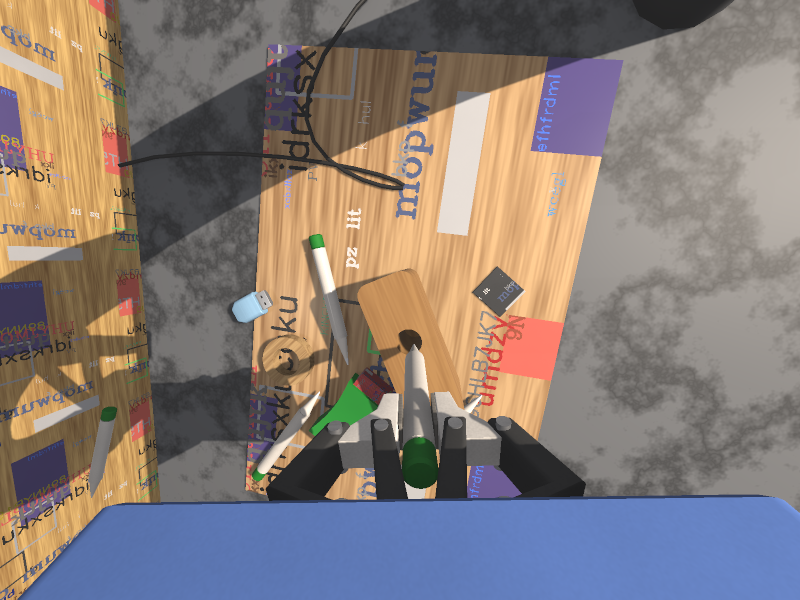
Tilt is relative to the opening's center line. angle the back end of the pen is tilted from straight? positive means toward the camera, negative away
-2°
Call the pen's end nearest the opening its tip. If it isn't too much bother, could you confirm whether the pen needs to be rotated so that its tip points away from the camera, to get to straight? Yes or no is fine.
Yes
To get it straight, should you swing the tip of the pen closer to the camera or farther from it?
farther
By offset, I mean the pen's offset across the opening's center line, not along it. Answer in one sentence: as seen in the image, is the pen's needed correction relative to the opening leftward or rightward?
Its needed correction is leftward.
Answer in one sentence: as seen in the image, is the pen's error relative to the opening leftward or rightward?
Its error is rightward.
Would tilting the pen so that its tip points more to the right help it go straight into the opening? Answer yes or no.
yes
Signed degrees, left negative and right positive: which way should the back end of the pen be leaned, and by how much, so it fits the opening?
-6°
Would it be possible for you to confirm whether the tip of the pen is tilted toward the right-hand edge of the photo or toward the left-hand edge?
It is tilted toward the left-hand edge.
